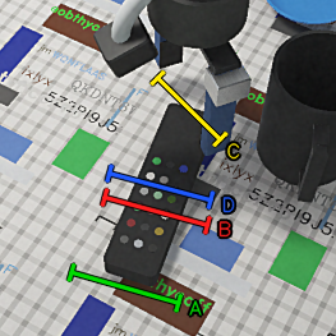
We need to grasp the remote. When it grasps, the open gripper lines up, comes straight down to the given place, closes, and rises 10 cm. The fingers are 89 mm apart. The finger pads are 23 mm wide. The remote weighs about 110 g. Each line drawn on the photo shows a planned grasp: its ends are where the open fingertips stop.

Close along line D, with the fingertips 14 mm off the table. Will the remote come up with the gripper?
Yes.
